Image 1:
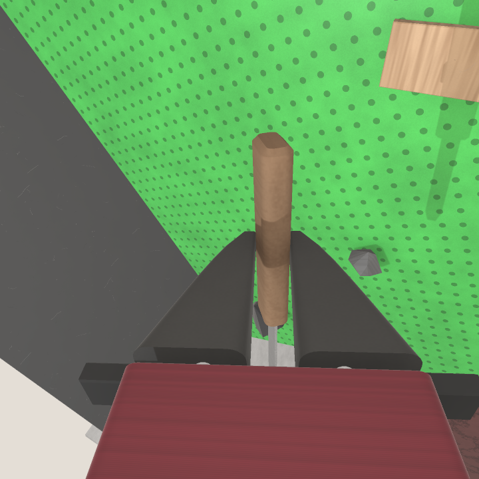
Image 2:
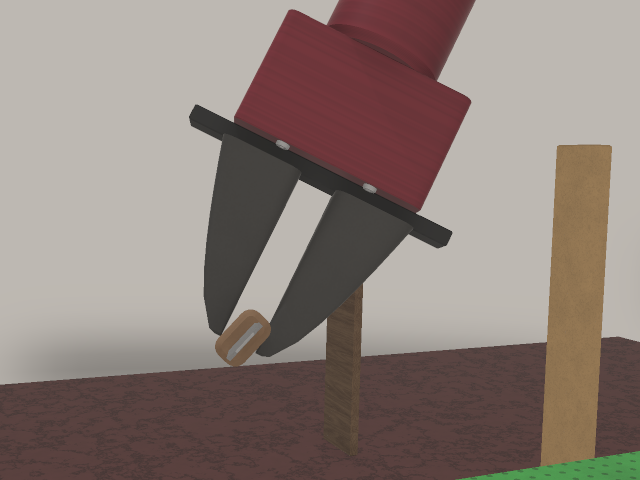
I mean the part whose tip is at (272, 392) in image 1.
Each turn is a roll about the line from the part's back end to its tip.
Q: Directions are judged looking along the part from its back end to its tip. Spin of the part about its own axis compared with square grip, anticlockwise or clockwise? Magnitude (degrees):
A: 17.0° anticlockwise
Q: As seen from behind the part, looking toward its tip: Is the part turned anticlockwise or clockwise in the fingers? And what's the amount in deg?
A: 17.0° anticlockwise
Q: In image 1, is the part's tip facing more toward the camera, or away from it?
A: Away
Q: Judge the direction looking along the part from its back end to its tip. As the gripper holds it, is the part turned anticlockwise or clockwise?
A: Anticlockwise
